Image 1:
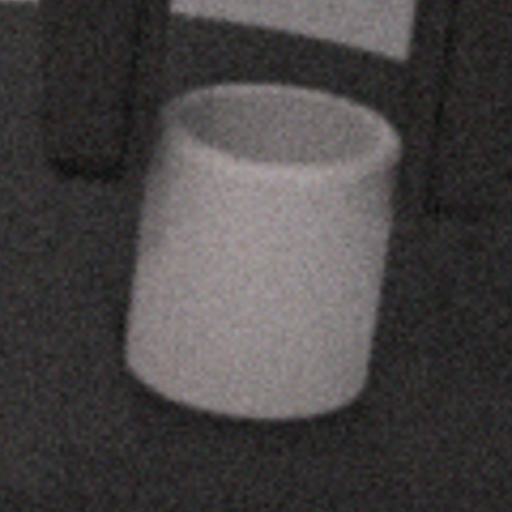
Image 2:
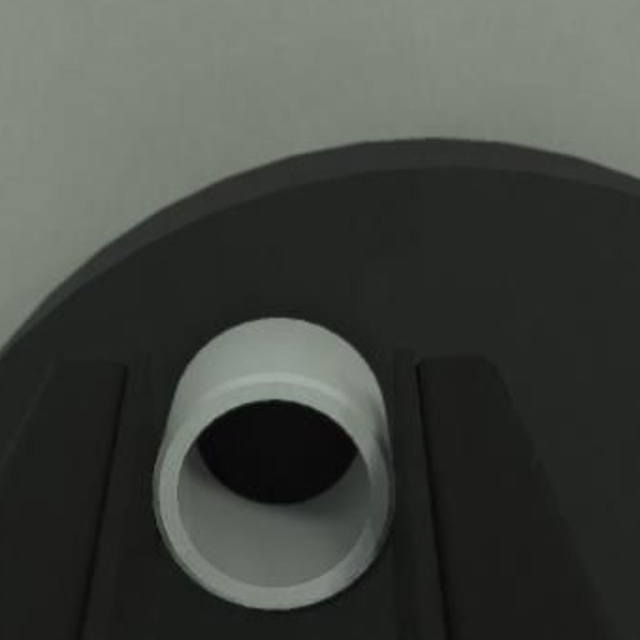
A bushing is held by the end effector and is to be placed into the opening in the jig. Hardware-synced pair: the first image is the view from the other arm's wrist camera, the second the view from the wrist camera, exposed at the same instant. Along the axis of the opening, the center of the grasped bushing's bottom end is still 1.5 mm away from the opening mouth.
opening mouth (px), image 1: (244, 343)
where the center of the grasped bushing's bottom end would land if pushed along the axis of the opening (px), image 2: (278, 418)
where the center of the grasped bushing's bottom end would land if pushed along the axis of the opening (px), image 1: (242, 382)
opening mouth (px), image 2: (280, 497)
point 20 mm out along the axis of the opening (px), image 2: (276, 594)
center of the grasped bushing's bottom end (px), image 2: (278, 423)
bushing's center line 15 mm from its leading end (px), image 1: (274, 156)
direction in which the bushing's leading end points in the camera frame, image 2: [0.00, -0.12, 0.99]
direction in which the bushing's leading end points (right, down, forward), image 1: [-0.03, 0.87, 0.49]
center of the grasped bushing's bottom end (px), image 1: (244, 363)
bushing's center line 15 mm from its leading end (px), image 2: (274, 484)
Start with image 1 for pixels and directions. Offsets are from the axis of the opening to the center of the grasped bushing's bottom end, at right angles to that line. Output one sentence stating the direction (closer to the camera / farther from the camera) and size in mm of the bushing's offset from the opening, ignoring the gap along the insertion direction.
The bushing is 6.2 mm closer to the camera.
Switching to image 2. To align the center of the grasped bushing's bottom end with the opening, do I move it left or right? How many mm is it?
right, 0.5 mm
